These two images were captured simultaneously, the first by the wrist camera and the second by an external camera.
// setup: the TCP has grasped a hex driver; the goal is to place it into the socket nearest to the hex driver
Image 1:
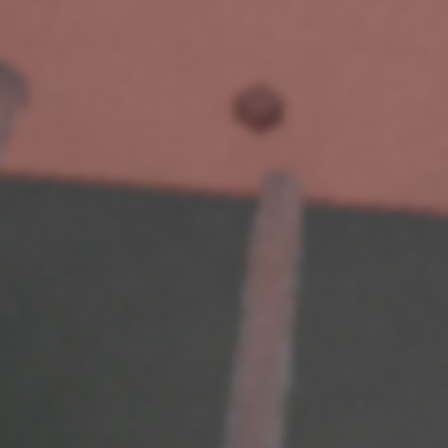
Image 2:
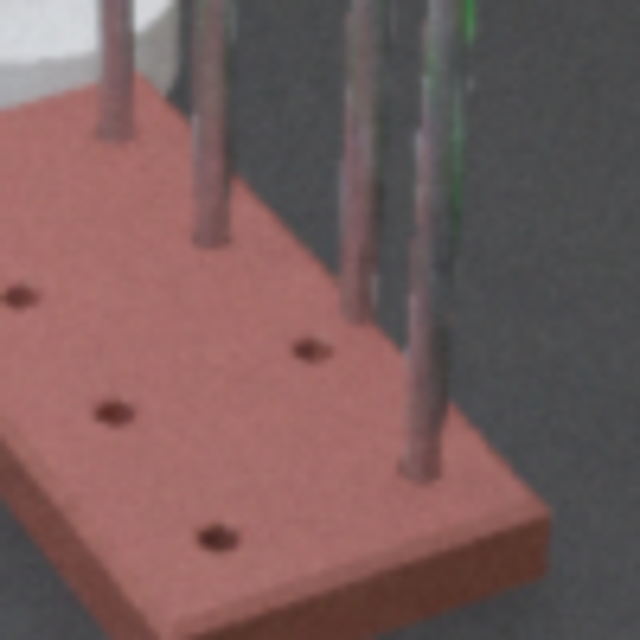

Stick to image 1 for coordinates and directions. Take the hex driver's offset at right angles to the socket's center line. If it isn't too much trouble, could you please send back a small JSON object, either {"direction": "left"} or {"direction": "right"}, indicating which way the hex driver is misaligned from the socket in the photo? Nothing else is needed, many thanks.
{"direction": "right"}
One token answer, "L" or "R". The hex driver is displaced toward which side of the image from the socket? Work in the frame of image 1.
R
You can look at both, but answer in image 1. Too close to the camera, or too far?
Too far.
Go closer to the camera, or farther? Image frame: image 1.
Closer.
